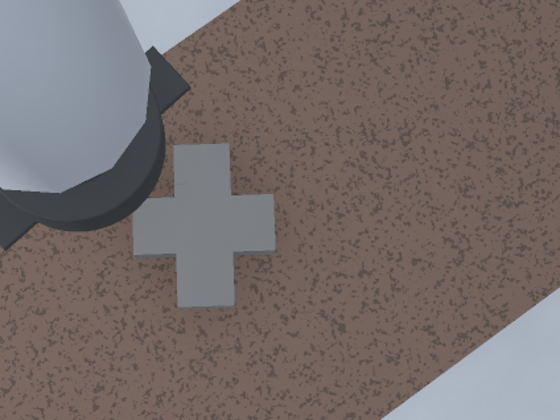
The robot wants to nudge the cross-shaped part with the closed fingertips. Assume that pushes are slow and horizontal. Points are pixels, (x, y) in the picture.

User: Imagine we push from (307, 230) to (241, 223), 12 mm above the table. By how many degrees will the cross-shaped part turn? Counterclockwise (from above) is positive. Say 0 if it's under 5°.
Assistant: 0
